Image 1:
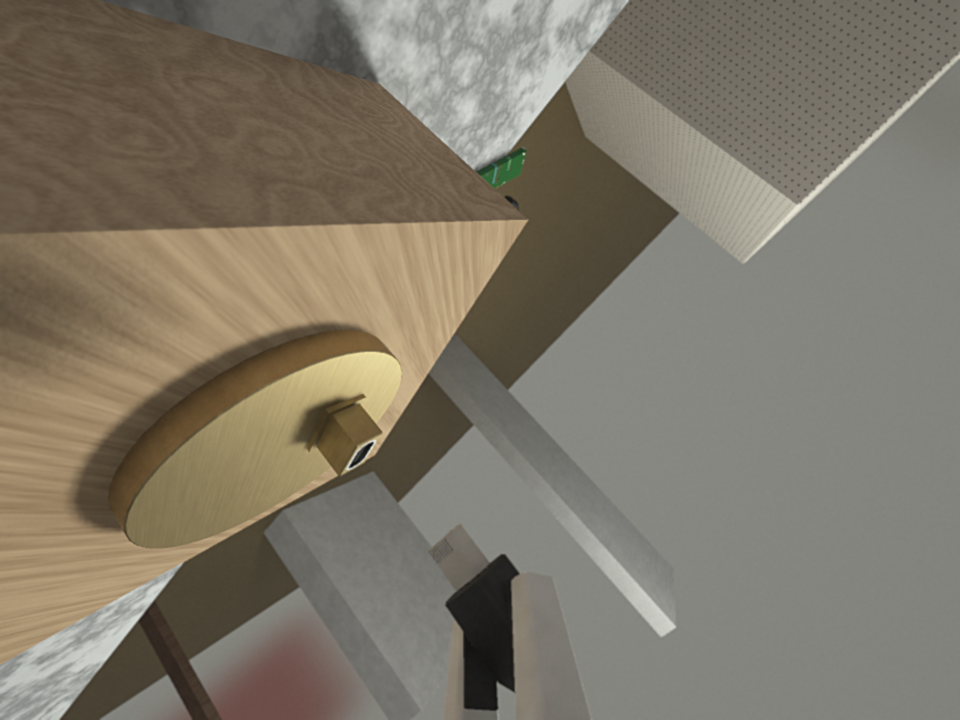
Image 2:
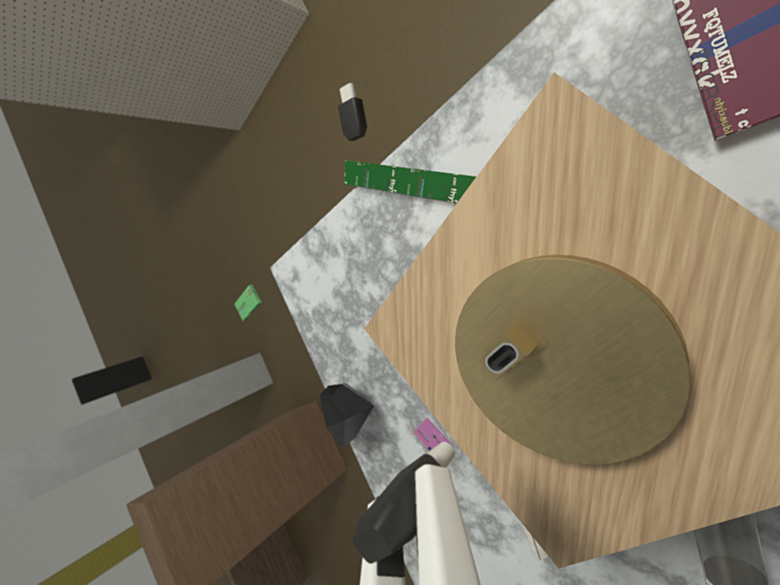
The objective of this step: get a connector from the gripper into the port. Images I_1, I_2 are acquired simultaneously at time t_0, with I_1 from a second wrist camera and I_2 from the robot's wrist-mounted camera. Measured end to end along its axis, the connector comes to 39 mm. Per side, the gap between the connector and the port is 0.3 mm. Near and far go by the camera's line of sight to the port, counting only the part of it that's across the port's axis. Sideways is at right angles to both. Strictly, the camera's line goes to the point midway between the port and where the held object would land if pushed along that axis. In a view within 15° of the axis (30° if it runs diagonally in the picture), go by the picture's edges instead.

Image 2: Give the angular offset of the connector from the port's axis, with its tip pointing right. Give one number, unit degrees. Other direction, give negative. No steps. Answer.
-3
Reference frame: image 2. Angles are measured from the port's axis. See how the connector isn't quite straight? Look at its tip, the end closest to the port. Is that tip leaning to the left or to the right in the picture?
Left
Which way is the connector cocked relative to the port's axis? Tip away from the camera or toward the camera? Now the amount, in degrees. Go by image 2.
0°
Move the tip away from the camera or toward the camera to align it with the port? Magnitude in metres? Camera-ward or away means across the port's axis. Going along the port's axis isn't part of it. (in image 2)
Toward, 0.0221 m
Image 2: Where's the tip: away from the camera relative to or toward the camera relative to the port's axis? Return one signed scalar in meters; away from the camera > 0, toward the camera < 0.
0.0221
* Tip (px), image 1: (444, 537)
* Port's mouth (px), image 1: (361, 455)
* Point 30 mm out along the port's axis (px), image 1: (420, 531)
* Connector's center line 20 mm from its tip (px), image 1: (494, 607)
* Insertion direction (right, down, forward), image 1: [-0.66, -0.71, 0.25]
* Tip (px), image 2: (441, 454)
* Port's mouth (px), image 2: (501, 358)
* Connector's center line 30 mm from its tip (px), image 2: (390, 520)
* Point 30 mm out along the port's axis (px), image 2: (467, 391)
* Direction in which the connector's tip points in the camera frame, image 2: [0.57, -0.26, 0.78]
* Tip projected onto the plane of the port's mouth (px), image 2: (484, 404)
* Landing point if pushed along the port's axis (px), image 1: (358, 429)
